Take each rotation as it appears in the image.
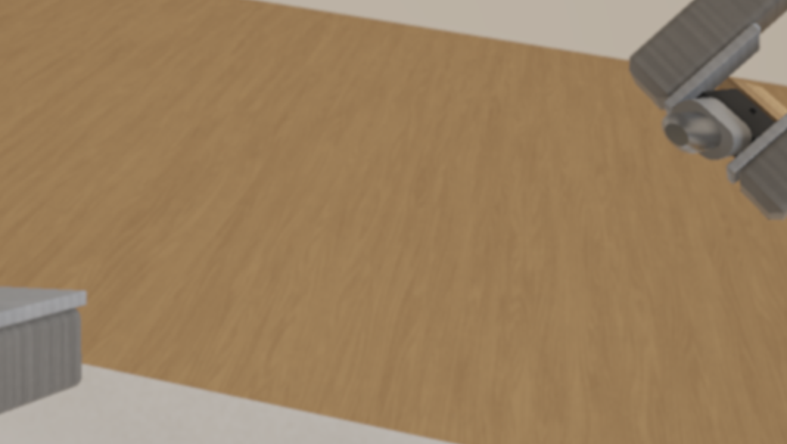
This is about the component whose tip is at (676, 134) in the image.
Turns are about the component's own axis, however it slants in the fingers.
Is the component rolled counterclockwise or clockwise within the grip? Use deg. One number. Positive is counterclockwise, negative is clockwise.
+3

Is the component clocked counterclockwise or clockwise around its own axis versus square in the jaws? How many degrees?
counterclockwise, 3 deg
